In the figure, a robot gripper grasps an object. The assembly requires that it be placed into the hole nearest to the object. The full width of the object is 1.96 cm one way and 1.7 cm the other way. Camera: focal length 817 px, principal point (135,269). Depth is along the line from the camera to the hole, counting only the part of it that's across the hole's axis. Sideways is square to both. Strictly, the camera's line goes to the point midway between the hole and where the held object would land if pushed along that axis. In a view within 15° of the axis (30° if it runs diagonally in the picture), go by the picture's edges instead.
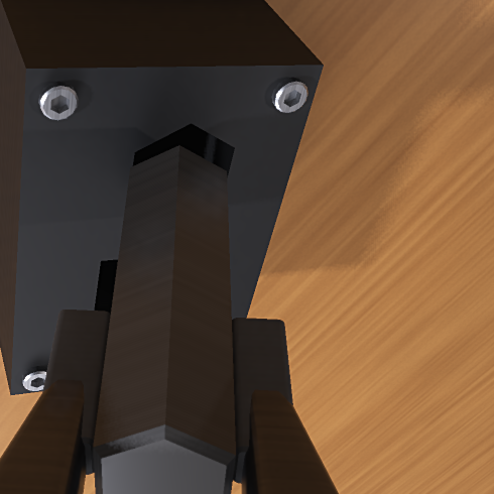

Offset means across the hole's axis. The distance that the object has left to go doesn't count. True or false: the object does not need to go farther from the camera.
False
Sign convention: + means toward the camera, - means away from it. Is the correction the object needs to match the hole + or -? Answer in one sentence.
The correction is -.
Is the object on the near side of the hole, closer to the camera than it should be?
Yes
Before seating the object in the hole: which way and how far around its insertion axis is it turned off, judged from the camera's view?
counterclockwise 7°
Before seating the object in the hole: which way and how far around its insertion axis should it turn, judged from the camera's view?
clockwise 7°
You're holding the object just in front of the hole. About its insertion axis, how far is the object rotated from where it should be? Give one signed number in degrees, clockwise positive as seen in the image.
-7°
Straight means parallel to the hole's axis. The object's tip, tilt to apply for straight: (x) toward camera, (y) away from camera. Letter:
x
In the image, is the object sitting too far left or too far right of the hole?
Left
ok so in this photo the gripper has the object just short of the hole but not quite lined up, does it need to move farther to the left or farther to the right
farther to the right
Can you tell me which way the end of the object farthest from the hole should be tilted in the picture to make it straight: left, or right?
Right
